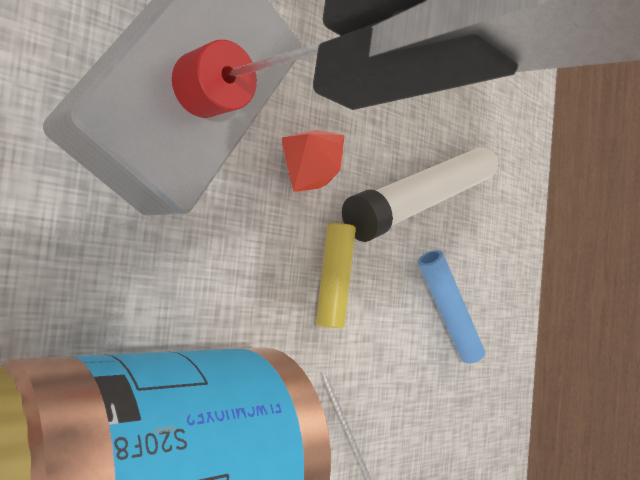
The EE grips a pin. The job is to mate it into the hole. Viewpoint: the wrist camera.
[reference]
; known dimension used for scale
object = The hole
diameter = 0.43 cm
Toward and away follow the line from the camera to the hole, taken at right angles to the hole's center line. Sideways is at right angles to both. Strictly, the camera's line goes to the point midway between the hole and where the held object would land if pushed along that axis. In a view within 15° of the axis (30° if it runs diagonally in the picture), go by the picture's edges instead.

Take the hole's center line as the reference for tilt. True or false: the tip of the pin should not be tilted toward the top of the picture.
True
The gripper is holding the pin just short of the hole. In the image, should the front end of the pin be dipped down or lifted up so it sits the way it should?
down
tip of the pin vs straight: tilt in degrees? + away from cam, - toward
+5°
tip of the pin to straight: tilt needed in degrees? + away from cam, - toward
-5°
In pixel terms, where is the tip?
(229, 74)
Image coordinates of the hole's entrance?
(229, 74)
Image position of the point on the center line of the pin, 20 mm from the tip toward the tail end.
(272, 61)
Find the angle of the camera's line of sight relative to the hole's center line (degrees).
35°
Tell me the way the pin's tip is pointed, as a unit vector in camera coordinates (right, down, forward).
[-0.62, -0.09, 0.78]
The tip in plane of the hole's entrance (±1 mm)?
yes
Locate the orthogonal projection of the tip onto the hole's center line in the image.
(229, 74)
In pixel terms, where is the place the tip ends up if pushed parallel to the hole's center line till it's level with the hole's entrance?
(229, 74)
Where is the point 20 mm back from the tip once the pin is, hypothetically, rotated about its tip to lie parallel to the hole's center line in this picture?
(277, 56)
